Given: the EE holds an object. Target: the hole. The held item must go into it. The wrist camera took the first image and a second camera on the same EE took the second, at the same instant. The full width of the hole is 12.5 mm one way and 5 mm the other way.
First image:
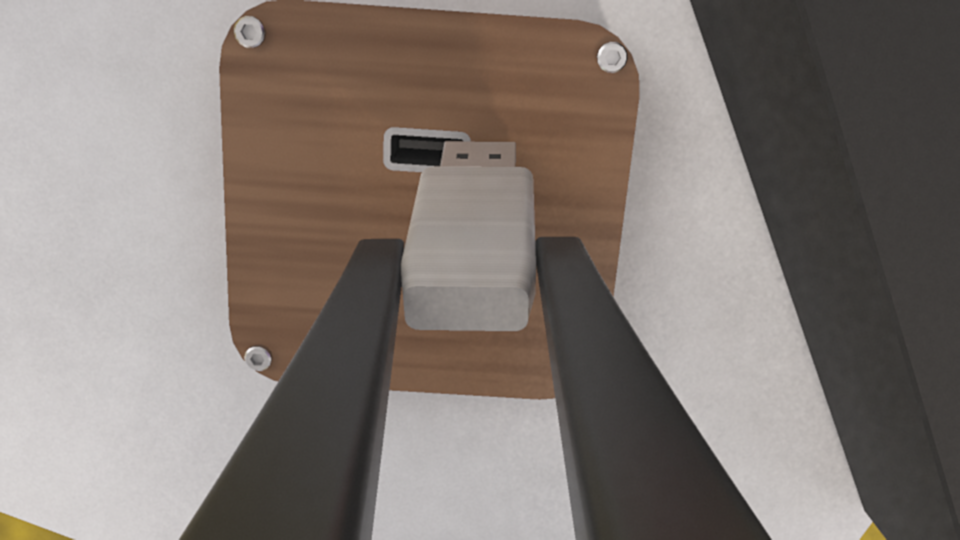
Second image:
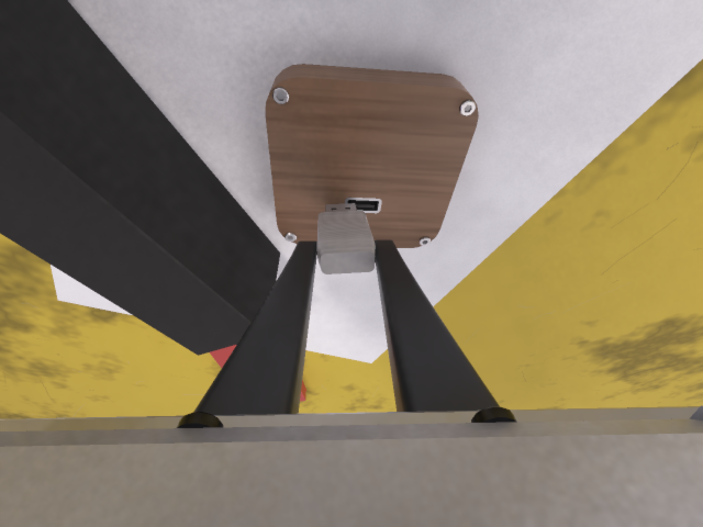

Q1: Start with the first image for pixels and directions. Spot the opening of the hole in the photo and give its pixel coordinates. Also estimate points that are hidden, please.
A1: [426, 151]

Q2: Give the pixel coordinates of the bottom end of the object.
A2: [480, 153]

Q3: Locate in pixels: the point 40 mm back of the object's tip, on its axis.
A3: [467, 293]

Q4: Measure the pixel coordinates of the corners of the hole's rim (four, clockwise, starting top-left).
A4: [390, 134], [464, 139], [462, 168], [390, 163]

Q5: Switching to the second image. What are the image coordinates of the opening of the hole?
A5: [362, 205]

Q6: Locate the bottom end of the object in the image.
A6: [340, 209]

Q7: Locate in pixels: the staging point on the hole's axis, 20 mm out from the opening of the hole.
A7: [366, 238]

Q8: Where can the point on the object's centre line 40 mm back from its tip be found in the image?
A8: [347, 257]

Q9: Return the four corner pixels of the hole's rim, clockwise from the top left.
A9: [348, 199], [379, 200], [377, 210], [347, 209]

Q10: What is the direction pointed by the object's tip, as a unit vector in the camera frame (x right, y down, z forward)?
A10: [-0.08, -0.48, 0.88]

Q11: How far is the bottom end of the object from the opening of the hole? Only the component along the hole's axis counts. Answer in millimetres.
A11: 2.1 mm

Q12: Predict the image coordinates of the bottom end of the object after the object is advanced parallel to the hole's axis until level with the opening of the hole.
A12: [340, 205]

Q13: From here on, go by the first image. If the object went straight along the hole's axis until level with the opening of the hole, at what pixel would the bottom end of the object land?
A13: [480, 151]

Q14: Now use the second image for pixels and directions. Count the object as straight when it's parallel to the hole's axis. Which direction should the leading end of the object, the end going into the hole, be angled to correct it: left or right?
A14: right

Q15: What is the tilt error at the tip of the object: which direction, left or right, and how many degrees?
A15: Left, 3°

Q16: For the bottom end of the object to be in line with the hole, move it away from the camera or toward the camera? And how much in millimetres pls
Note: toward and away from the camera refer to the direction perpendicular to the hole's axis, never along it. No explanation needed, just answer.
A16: away, 0.6 mm

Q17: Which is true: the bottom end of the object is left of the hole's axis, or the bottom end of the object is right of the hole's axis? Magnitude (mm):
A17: left, 9.2 mm

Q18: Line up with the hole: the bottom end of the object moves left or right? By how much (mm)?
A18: right, 9.2 mm

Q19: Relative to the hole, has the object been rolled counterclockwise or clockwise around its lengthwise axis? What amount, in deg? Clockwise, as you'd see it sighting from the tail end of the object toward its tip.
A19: counterclockwise, 4°

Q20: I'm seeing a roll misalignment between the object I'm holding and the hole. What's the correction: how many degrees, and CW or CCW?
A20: 4° CW

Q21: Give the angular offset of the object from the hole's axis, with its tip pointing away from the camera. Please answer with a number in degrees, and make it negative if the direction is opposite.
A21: +16

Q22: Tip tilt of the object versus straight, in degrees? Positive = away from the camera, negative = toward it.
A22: +16°

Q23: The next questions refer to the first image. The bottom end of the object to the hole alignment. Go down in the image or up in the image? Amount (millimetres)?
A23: 0.0 mm
